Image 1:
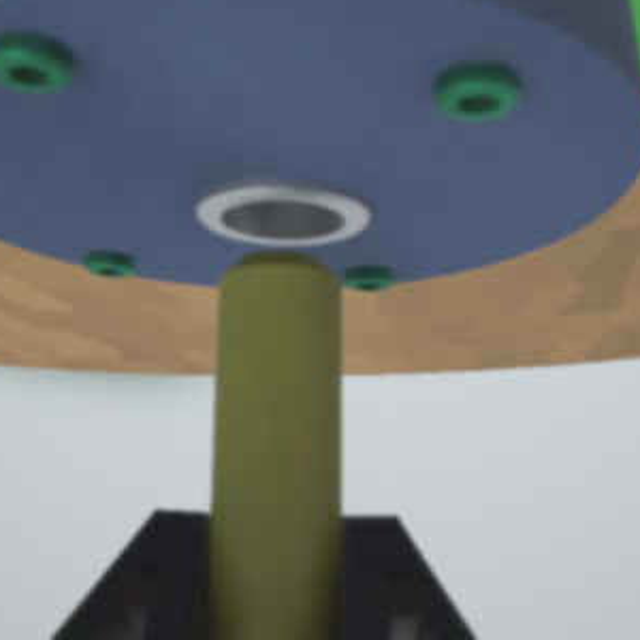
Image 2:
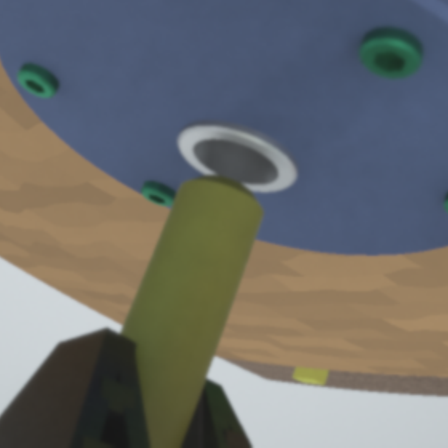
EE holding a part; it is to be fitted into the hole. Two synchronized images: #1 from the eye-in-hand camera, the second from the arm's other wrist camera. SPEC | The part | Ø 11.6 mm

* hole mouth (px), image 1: (283, 221)
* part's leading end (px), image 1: (281, 261)
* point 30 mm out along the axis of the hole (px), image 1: (276, 534)
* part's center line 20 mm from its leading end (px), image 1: (276, 471)
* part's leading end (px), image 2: (225, 189)
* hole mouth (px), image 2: (235, 162)
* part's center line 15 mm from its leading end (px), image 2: (187, 291)
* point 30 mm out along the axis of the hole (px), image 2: (155, 371)
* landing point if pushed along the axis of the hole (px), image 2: (235, 162)
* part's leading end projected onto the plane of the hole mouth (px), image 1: (282, 221)
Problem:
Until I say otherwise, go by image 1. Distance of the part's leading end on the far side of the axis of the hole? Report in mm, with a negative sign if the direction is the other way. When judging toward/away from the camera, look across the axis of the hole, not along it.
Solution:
0
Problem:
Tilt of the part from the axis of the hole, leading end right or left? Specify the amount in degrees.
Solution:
0.1° left
